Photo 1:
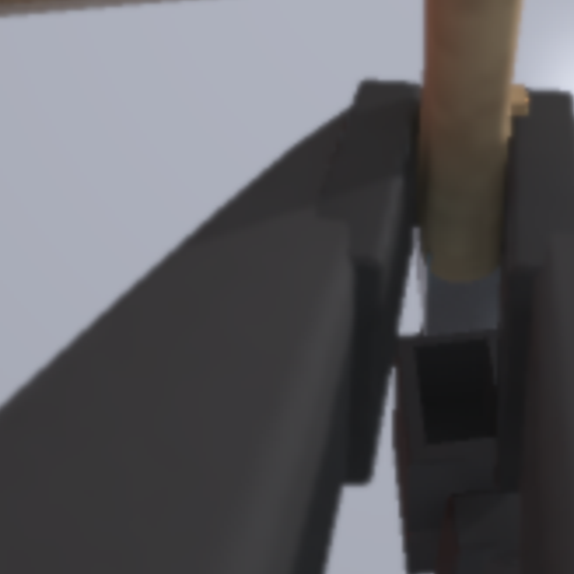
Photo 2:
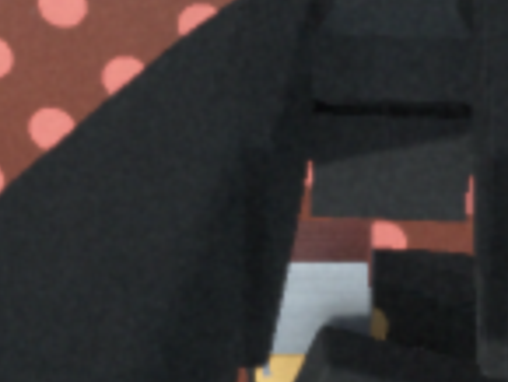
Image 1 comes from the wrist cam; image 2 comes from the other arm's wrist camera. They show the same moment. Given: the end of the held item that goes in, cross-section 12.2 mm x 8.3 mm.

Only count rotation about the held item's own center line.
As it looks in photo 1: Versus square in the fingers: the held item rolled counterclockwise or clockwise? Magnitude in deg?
Counterclockwise, 11°
